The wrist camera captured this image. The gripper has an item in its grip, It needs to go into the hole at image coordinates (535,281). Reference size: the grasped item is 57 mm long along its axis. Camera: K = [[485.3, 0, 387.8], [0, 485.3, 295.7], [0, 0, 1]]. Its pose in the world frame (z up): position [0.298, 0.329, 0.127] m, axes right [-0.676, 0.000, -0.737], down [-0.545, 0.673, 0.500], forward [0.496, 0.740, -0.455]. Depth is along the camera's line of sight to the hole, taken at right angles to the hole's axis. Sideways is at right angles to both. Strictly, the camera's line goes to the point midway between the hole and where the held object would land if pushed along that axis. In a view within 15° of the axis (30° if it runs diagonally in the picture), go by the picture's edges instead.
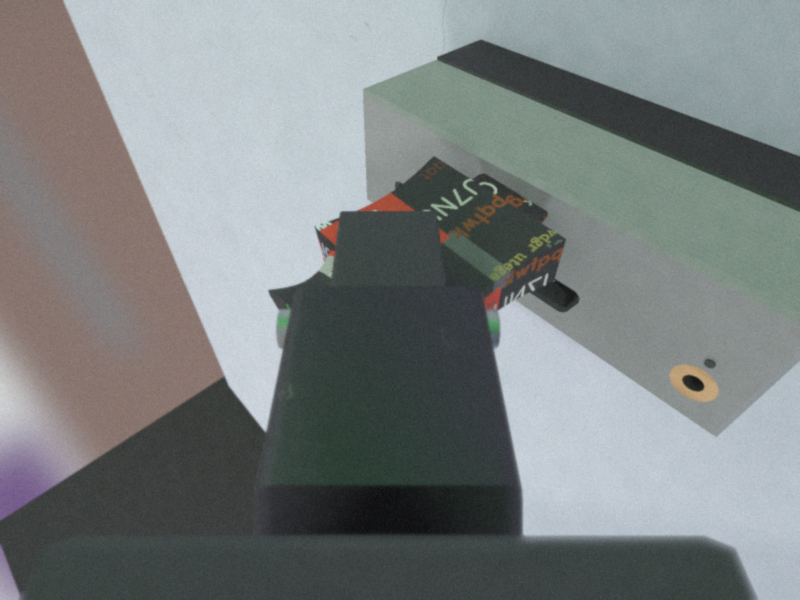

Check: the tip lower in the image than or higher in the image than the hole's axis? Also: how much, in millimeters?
18.9 mm higher

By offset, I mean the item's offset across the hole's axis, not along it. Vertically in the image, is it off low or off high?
High

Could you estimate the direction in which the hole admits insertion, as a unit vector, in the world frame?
[0.00, 0.00, -1.00]
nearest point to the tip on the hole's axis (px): [533, 283]

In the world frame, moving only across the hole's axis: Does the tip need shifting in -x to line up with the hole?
yes
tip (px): [513, 200]
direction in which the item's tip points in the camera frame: [0.77, -0.54, 0.34]

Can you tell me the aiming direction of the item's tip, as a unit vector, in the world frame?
[-0.06, -0.11, -0.99]

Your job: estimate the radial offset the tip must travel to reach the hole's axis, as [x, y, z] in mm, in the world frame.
[-10.9, 19.4, 0.0]

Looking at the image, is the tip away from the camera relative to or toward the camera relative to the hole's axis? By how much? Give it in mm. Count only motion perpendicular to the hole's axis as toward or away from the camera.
11.8 mm toward

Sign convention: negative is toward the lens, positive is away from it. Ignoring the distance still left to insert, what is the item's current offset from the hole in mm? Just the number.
-11.8
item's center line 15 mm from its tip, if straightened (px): [470, 228]
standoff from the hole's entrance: 0.9 mm
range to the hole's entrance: 12.7 cm

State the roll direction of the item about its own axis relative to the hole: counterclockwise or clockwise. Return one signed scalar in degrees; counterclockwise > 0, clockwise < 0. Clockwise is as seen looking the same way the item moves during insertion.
0
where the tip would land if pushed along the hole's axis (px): [515, 199]
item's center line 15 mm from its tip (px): [466, 232]

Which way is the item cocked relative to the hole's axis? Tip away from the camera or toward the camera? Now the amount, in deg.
7° toward

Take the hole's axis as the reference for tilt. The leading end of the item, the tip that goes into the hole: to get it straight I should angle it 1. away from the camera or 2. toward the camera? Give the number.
1
